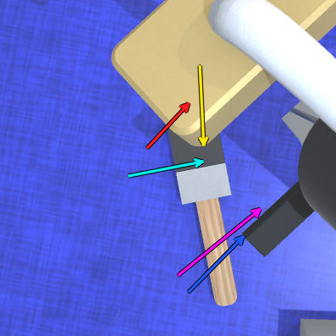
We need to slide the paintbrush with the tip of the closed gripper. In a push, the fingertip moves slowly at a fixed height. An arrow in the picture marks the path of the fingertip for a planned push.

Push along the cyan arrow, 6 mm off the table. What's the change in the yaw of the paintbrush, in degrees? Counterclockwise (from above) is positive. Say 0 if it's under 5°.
-22
